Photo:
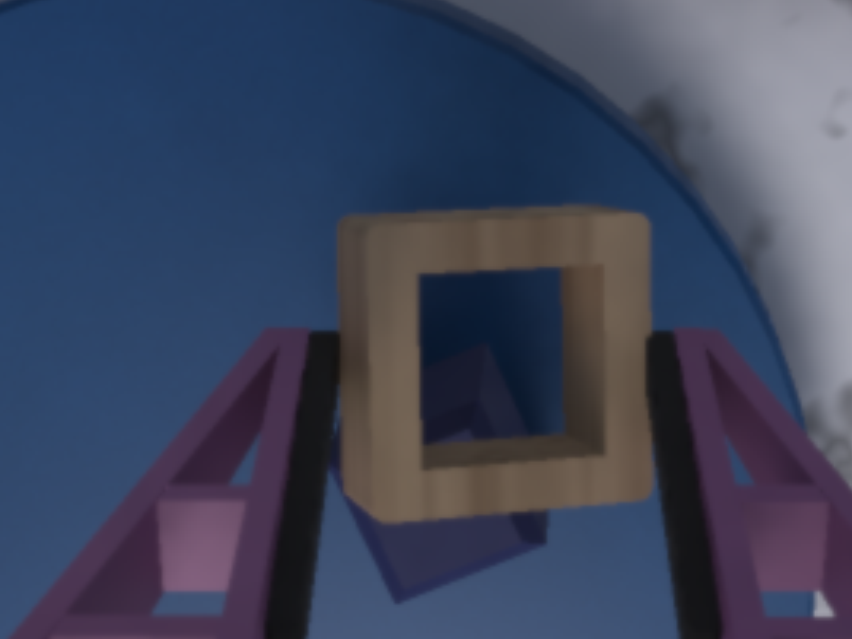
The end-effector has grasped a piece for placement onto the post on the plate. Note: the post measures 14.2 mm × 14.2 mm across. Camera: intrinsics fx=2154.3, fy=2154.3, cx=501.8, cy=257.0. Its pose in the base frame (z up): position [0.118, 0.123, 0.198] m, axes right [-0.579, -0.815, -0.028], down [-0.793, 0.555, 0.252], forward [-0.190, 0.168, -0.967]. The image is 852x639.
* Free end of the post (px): (435, 510)
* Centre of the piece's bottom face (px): (475, 349)
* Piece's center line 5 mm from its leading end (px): (494, 357)
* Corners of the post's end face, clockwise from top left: (349, 477), (468, 428), (521, 542), (403, 589)
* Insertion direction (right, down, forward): [0.03, -0.25, 0.97]
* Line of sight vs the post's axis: 22 deg
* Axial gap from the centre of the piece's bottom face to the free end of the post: 5 mm
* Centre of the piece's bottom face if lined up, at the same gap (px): (432, 534)
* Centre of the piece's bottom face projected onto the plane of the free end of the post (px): (477, 330)
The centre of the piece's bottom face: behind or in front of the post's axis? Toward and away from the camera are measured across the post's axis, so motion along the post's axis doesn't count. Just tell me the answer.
In front
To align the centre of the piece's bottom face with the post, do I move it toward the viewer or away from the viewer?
Away
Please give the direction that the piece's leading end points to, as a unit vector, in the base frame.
[0.07, 0.36, -0.93]
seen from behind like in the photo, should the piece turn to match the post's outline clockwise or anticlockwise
anticlockwise
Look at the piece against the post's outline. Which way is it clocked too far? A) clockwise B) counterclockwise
A
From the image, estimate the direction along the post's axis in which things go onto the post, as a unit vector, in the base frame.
[0.00, 0.00, -1.00]
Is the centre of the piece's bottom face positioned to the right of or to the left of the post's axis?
Right
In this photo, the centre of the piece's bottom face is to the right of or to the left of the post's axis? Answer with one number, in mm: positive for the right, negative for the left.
1
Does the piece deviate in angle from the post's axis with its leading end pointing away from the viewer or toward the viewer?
Away
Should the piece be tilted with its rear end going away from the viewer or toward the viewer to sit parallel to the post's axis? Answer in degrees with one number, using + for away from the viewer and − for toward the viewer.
12
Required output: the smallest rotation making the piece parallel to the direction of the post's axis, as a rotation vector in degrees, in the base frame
[-21, 4, 0]
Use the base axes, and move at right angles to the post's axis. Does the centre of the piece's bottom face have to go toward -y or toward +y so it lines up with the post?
+y
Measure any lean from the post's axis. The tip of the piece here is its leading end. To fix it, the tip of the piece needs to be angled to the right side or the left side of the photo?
It needs to be angled to the right side.
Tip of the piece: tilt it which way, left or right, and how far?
18° to the right
